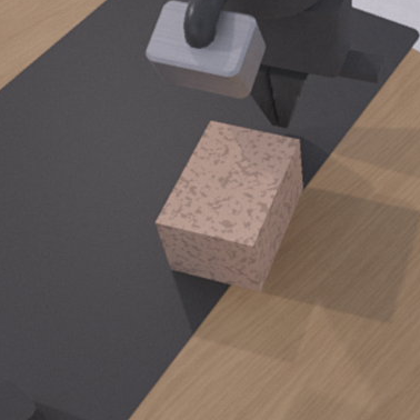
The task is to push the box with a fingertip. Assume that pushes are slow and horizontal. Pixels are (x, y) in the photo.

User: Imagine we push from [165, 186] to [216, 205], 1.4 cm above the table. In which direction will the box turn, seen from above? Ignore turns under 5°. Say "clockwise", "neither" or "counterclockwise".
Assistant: neither
